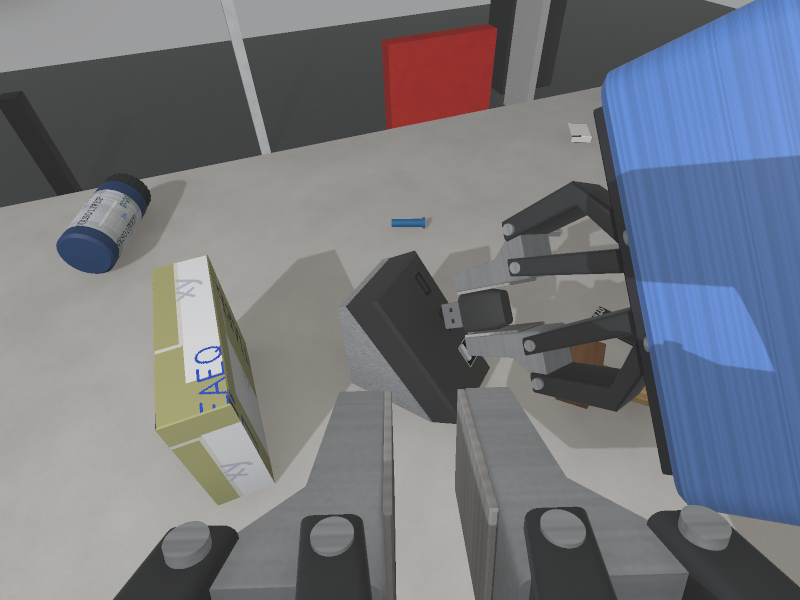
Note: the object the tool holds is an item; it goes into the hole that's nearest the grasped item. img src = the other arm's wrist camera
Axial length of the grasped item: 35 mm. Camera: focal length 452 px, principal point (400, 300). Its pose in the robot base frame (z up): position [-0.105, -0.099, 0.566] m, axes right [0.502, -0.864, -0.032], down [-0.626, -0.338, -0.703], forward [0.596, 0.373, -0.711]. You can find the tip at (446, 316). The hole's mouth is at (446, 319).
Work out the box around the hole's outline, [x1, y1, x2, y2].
[437, 306, 454, 331]
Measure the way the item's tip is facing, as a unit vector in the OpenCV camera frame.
[-0.65, 0.14, 0.75]
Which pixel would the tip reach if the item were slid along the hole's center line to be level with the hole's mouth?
(441, 316)
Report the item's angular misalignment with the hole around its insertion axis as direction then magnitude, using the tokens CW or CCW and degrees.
CW 32
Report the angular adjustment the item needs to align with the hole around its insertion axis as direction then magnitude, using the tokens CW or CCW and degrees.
CCW 32
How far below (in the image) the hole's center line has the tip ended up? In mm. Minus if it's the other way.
-2
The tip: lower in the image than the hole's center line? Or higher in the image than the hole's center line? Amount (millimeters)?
higher, 2 mm
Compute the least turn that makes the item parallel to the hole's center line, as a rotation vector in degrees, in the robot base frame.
[2, 1, 2]
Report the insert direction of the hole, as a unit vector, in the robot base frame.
[0.00, 0.81, -0.58]
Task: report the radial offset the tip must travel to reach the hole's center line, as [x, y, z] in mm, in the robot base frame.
[2.0, -1.9, -2.7]
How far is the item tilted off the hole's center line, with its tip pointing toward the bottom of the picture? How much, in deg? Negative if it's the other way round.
0
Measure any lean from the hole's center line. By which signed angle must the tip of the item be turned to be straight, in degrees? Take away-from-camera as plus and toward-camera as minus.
-3°
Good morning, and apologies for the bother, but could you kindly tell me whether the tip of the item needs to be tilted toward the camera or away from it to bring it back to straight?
Toward
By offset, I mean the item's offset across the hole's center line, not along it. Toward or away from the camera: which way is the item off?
Toward the camera
